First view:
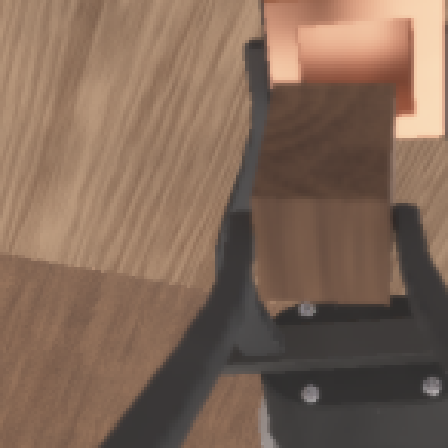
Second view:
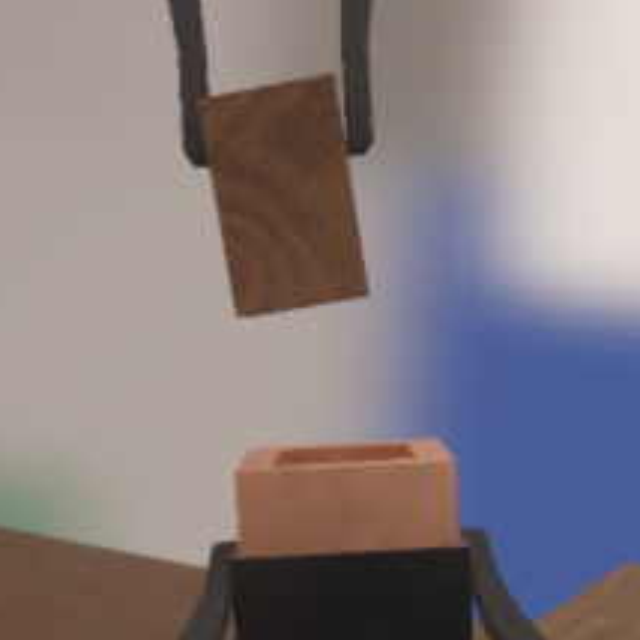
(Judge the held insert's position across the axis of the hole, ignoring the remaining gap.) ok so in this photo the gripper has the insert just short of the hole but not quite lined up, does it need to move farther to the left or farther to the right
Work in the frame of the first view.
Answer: farther to the right
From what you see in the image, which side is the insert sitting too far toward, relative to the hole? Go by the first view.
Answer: The left
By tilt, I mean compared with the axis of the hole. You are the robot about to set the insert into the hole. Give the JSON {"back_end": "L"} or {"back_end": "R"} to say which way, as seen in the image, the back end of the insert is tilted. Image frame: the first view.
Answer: {"back_end": "L"}
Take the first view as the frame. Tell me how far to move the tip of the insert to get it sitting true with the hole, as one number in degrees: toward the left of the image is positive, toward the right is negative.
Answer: 6°
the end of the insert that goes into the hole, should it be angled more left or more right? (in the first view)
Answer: left
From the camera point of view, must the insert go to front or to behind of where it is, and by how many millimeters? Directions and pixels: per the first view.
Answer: To behind, 3.4 mm
